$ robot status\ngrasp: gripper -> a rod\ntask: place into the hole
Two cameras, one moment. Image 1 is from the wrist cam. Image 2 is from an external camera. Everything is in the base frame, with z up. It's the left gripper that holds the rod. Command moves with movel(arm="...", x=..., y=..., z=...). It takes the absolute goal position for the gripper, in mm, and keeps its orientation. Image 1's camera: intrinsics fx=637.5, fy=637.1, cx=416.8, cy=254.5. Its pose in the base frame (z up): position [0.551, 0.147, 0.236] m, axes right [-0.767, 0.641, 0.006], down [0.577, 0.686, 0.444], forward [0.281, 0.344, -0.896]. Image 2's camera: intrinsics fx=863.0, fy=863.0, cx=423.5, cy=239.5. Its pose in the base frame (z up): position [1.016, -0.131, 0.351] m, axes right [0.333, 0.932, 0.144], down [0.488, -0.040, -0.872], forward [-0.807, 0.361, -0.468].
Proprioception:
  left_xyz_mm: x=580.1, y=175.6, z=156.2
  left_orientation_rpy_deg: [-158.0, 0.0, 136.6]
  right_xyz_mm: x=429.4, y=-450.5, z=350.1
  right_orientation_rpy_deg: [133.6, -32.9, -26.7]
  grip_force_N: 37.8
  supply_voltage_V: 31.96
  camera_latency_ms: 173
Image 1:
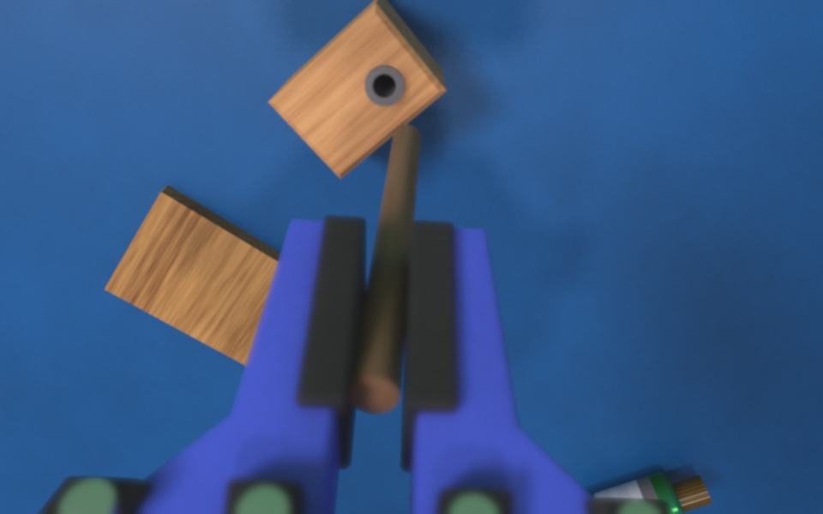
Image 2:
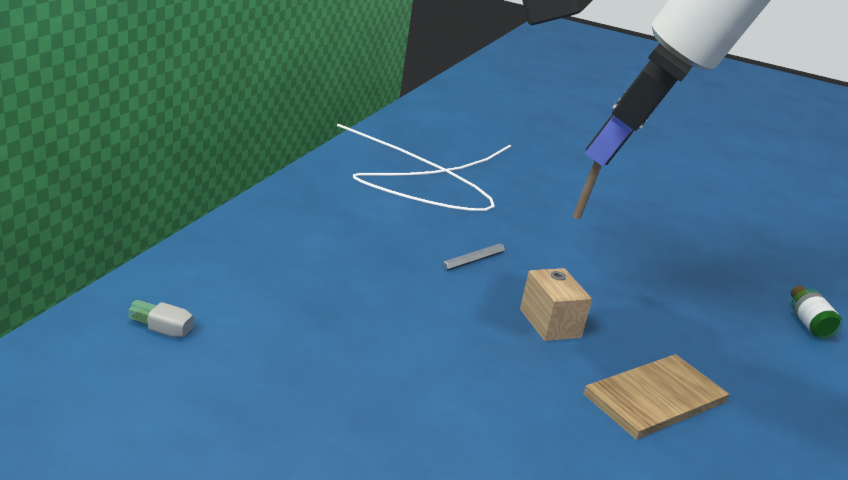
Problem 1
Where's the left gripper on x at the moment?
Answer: 580.1 mm
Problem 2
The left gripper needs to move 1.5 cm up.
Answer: movel(arm="left", x=580.1, y=175.6, z=171.2)
